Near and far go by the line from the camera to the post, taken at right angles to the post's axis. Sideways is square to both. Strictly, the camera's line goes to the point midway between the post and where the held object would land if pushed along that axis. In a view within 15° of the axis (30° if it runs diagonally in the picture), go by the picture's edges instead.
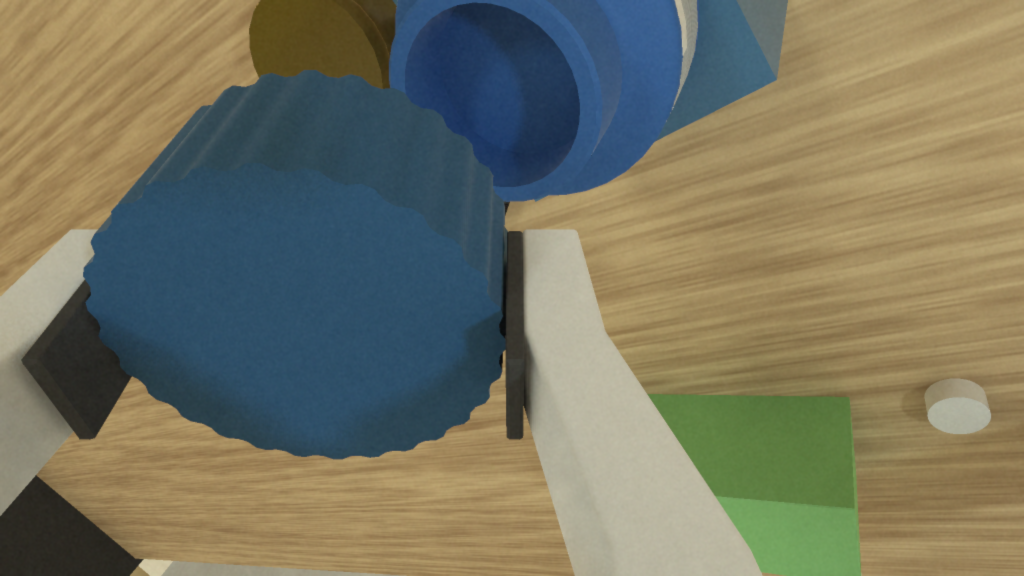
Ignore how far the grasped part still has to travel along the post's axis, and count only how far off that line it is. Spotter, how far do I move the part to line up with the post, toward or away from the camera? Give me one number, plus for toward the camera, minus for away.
+8 mm
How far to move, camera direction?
8 mm toward the camera.
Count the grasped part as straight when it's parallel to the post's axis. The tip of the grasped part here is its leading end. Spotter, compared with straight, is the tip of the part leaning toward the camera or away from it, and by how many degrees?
Away from the camera, 13°
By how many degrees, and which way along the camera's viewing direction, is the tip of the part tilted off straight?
13° away from the camera
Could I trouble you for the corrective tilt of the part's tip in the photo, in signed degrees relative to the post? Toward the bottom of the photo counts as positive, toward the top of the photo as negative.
+16°
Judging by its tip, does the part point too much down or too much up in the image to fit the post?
up
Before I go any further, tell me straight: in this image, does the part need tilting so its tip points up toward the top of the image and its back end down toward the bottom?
No
